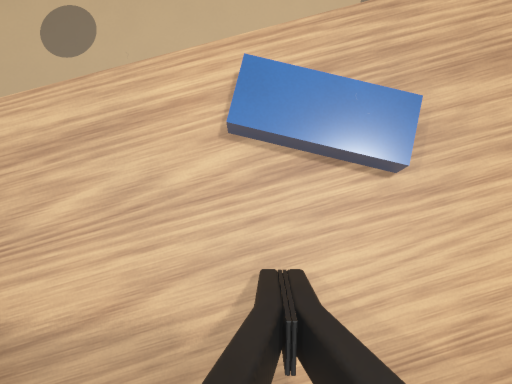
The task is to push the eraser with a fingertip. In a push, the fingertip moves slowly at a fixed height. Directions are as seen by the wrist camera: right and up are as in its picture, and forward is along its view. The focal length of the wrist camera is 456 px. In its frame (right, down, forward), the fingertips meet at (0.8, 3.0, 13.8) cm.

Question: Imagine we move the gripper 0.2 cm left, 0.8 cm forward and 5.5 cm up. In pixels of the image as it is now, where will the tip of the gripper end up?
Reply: (273, 114)

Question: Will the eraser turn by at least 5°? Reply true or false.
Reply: true

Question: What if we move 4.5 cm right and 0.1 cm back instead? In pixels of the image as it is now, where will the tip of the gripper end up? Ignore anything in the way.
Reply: (433, 291)

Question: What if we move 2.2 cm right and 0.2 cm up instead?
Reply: (352, 282)

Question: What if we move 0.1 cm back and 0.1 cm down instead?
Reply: (281, 295)

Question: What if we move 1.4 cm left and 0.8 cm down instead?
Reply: (235, 318)

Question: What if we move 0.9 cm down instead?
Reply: (281, 319)
